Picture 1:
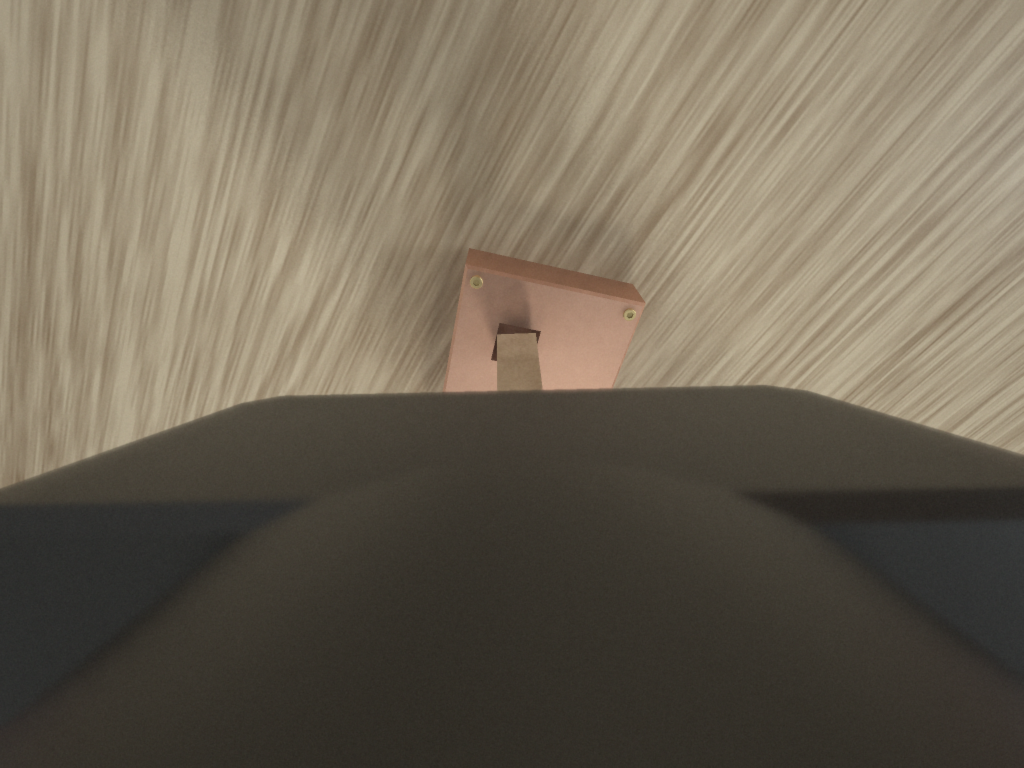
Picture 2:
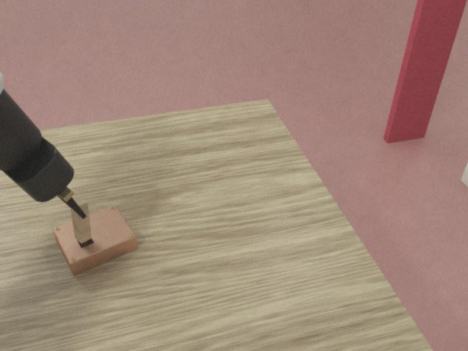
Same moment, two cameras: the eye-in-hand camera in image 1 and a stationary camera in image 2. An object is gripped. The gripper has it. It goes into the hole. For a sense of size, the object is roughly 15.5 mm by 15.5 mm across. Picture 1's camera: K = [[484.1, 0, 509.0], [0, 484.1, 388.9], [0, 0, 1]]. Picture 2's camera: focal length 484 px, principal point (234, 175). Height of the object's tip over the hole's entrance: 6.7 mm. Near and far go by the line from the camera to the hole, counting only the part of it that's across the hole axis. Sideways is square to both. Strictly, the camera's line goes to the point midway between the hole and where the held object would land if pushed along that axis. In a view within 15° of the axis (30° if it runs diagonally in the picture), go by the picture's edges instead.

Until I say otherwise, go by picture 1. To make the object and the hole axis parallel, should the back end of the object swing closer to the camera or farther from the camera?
Closer
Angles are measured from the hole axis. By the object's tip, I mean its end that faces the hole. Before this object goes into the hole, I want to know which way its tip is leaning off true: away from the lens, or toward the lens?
Toward the lens
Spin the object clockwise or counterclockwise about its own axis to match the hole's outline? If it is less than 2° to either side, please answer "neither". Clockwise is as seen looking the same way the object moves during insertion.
Clockwise
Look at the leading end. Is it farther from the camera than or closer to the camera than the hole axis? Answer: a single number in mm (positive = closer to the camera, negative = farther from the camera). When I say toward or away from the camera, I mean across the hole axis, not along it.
1.6
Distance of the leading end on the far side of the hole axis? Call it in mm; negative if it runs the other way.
-1.6
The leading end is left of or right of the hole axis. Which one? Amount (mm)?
0.5 mm right
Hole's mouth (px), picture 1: (515, 345)
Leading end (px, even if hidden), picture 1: (516, 349)
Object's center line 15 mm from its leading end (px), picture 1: (518, 370)
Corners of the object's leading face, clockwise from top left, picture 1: (498, 334), (534, 333), (534, 363), (499, 364)
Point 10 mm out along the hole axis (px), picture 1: (516, 356)
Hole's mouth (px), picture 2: (85, 241)
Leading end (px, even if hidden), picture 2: (83, 238)
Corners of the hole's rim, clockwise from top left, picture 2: (76, 239), (89, 234), (94, 242), (81, 248)
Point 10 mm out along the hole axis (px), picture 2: (84, 235)
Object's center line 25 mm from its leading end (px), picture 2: (81, 223)
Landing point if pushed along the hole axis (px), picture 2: (84, 241)
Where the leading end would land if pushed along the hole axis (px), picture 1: (516, 342)
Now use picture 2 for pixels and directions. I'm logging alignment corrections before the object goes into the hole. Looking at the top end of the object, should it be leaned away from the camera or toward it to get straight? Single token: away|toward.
toward
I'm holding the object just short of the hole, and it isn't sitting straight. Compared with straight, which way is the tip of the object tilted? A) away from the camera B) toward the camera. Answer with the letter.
B
